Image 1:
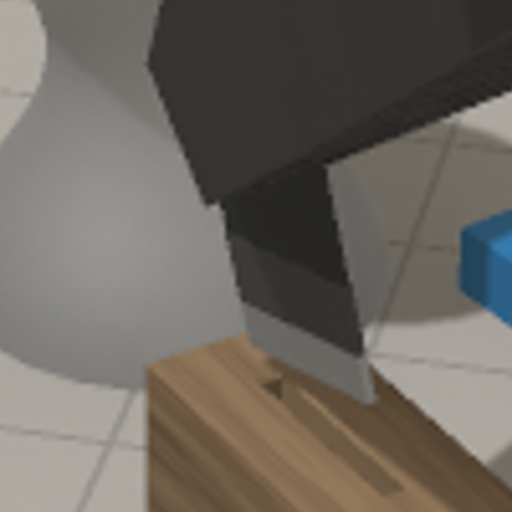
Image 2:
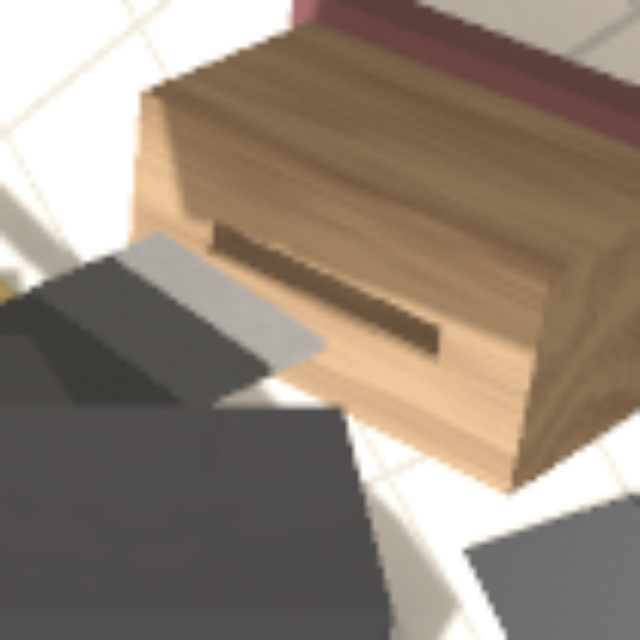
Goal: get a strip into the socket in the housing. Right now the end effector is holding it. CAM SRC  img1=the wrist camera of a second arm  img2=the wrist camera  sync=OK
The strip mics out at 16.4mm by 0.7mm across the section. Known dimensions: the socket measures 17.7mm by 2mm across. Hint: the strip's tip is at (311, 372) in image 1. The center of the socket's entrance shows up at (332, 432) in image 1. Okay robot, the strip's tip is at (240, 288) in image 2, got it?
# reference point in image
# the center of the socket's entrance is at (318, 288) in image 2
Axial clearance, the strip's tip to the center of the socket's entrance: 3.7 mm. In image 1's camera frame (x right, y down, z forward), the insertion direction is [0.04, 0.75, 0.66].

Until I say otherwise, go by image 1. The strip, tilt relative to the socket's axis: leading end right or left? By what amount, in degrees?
right, 13°
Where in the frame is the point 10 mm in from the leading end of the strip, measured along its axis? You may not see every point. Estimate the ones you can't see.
(286, 257)
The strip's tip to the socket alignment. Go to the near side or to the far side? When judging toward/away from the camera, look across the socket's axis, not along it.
near side
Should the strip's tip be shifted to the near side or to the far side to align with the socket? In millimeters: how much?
near side, 2.6 mm
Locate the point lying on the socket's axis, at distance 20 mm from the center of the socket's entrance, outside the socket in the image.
(342, 206)
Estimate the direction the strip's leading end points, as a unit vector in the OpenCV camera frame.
[0.25, 0.80, 0.54]
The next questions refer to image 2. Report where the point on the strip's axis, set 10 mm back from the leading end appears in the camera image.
(106, 349)
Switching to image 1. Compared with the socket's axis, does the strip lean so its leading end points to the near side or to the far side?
near side
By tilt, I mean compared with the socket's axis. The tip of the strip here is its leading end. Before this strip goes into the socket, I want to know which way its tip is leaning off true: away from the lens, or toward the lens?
Toward the lens
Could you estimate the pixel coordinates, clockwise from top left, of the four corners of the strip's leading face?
(250, 345), (257, 341), (376, 401), (368, 405)
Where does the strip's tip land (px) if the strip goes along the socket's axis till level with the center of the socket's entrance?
(310, 412)
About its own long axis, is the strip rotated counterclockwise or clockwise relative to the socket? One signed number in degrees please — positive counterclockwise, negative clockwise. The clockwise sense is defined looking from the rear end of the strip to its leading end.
+3
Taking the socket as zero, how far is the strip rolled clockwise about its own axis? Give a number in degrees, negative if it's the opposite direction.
-3
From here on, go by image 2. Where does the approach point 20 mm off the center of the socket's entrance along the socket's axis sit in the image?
(95, 404)
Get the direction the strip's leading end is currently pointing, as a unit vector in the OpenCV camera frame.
[0.84, -0.40, 0.38]
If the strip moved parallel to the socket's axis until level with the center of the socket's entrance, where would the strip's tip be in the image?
(278, 269)
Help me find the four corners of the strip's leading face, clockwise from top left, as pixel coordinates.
(160, 231), (325, 340), (326, 350), (161, 240)
